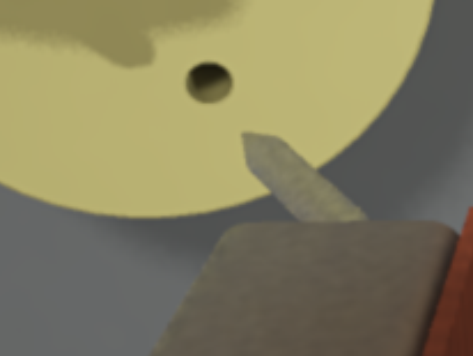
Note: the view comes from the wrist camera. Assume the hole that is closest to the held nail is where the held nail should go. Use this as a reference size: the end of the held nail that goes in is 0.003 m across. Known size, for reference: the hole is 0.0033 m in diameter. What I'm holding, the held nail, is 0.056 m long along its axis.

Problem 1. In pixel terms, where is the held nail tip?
(244, 134)

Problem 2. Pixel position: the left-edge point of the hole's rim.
(185, 82)

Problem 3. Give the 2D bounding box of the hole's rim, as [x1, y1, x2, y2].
[185, 63, 231, 104]

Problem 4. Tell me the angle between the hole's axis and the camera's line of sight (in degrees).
22°

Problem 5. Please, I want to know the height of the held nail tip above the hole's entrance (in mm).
10 mm

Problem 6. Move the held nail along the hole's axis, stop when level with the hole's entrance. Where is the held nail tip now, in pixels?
(246, 83)

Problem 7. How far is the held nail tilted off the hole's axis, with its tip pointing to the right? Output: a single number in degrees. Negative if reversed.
-20

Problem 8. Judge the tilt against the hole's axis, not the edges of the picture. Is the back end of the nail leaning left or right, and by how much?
Right, 20°

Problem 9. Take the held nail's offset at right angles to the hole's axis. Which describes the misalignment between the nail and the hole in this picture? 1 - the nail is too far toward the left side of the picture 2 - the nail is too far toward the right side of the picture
2

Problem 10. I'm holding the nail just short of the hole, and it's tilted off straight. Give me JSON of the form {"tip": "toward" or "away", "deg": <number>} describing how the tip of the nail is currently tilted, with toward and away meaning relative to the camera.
{"tip": "away", "deg": 5}

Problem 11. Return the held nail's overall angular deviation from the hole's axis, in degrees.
21°
